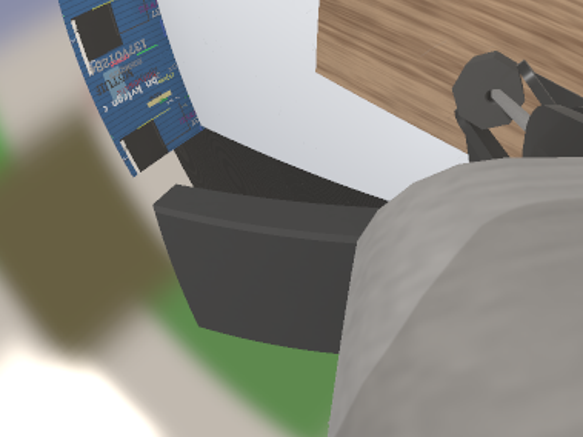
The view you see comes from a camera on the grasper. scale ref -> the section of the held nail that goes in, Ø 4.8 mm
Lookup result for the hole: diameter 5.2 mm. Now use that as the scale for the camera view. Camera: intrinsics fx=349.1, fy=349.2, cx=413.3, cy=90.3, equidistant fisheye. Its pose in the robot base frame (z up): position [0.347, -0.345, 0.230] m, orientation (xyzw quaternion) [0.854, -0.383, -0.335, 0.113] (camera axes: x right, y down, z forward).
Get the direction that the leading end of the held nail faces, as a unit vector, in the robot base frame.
[-0.52, 0.25, -0.82]
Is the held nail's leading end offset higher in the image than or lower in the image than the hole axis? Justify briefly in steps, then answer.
Leading end at (492, 90), hole at (492, 97)
Gap along the axis ≈ 2.5 mm
Pushed straight in, it lands at (492, 89)
Its miss has a component of 7.7 px toward the top of the picture
Scale that way ≈ 2.31 px/mm
Offset = 7.7 / 2.31 = 3.3 mm
Final answer: higher
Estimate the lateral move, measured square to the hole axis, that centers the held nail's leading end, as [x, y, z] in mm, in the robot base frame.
[-2.3, -2.2, 0.9]
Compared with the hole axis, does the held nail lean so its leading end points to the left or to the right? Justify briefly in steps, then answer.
Leading end at (492, 90)
30 mm back along its center line: (514, 111)
If it were straight, that would be at (487, 109)
The difference has a component of 27.6 px to the right
At about 2.97 px/mm, that's 27.6 / 2.97 = 9.3 mm
Its rear end leans asin(9.3 / 30) = 18° that way, so its leading end points to the left
Final answer: left
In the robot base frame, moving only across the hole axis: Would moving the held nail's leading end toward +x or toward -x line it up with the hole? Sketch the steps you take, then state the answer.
Move to the right ≈ 0.0 mm, along [0.61, -0.76, -0.24]
Move toward the bottom of the picture ≈ 3.3 mm, along [-0.71, -0.65, 0.28]
x: 0.0 × 0.61 + 3.3 × -0.71 = -2.3 mm
Final answer: -x
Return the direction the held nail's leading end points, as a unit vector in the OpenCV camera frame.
[-0.04, -0.23, 0.97]
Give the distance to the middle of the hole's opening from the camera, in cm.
14.9 cm
